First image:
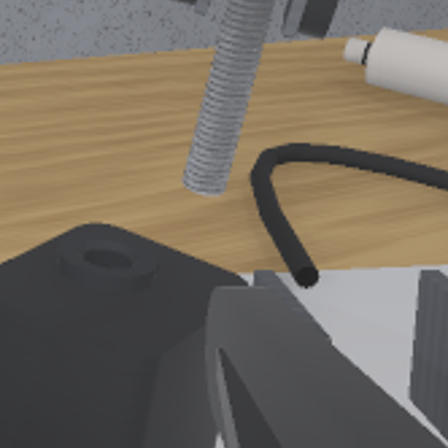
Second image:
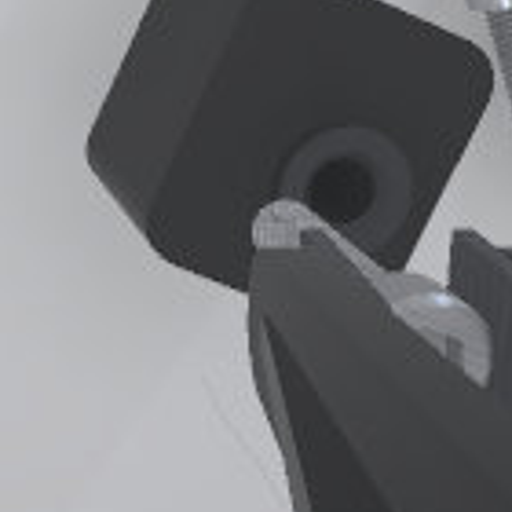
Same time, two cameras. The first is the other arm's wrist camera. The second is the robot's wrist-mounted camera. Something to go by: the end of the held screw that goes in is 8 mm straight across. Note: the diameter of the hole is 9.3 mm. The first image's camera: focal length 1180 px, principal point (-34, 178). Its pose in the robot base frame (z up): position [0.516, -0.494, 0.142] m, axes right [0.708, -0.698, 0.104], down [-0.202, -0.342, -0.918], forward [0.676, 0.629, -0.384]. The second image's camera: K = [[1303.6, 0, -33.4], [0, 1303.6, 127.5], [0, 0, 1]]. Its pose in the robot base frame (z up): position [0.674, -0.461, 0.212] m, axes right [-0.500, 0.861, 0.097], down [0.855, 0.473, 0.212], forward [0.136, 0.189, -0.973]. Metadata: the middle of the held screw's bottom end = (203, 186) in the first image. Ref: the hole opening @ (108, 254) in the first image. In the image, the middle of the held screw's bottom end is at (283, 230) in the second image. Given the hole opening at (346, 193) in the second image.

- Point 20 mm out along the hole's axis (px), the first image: (125, 154)
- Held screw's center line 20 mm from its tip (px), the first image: (230, 82)
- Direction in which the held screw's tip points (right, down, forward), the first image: [-0.15, 0.90, 0.42]
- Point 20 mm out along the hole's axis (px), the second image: (409, 237)
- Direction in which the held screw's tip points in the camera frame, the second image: [-0.04, -0.18, 0.98]
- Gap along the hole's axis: 16.9 mm
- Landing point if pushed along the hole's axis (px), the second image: (241, 193)
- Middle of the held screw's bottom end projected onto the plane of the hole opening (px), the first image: (186, 271)
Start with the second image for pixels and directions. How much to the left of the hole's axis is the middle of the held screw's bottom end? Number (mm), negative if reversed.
14.5
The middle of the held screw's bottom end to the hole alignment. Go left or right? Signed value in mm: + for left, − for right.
-14.5
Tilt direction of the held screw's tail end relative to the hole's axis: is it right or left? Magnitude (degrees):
3° left
